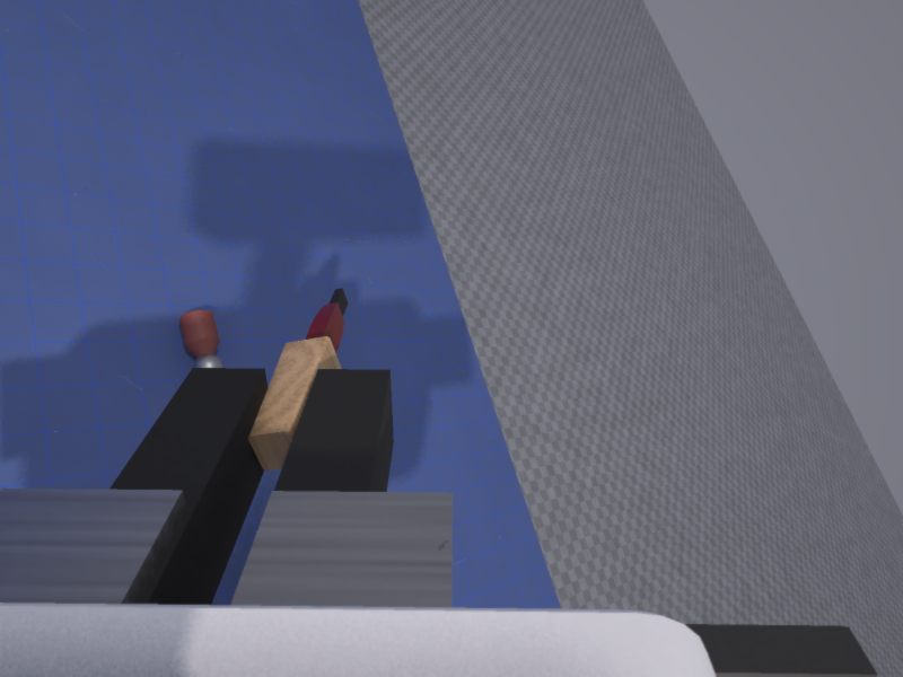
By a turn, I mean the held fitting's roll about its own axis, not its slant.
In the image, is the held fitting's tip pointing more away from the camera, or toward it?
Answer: Away
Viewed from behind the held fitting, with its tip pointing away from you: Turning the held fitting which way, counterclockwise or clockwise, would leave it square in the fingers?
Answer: Clockwise
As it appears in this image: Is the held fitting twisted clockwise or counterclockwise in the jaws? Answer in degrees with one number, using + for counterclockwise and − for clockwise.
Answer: 13.1
